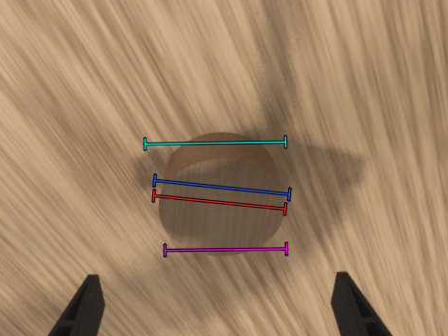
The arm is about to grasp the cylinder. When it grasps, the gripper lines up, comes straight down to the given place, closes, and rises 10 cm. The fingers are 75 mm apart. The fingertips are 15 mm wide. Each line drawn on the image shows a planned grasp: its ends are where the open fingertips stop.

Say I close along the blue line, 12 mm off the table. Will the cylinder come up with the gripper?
Yes
